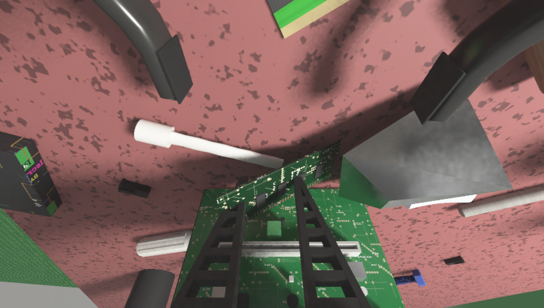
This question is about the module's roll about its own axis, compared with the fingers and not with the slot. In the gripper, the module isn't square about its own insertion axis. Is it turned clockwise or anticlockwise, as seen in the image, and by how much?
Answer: anticlockwise, 31°

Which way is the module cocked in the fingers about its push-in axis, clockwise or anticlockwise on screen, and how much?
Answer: anticlockwise, 31°

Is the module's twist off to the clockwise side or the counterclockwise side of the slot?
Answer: counterclockwise

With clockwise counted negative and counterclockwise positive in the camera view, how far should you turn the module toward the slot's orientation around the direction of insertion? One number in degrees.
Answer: -31°

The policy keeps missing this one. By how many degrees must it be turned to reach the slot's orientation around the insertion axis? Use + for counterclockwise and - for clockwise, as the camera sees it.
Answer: -31°

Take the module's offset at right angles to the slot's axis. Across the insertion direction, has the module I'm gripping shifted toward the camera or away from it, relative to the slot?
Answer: It has shifted away from the camera.

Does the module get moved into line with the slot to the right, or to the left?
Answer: right
